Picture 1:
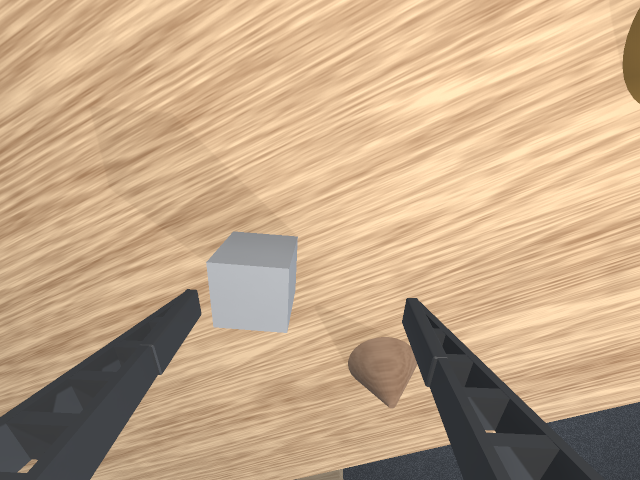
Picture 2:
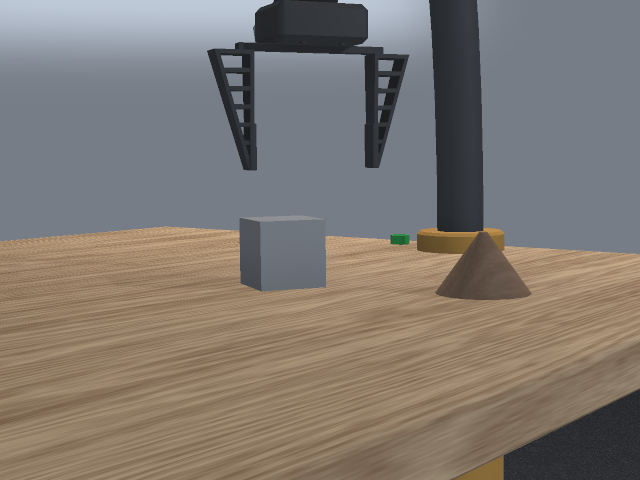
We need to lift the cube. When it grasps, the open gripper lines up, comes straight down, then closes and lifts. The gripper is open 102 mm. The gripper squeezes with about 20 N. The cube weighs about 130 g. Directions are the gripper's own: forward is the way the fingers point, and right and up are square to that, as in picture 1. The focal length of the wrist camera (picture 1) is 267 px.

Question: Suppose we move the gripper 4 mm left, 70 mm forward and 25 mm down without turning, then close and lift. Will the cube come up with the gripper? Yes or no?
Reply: No

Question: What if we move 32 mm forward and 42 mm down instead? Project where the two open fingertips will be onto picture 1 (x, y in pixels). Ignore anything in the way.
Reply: (230, 323) and (381, 330)

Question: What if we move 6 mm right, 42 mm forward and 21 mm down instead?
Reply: (241, 289) and (391, 295)
